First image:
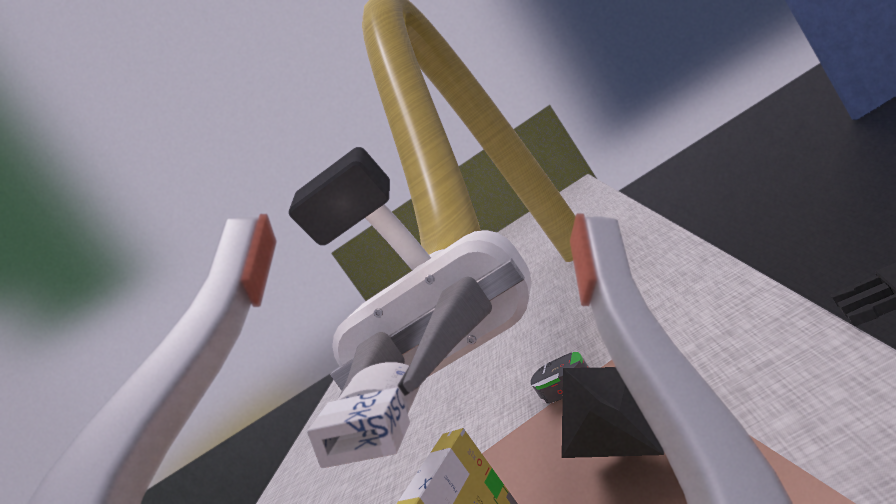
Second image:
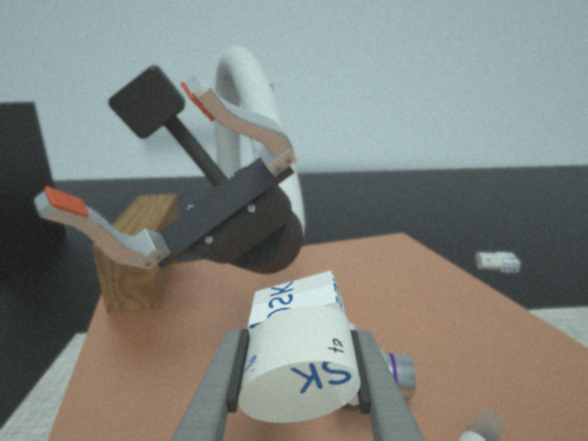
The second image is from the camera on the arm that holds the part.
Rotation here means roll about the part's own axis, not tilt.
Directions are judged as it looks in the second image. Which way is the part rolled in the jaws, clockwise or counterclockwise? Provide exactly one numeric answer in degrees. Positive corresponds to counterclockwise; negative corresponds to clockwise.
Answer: 18

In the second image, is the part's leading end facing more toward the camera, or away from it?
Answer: away

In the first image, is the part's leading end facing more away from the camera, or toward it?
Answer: toward
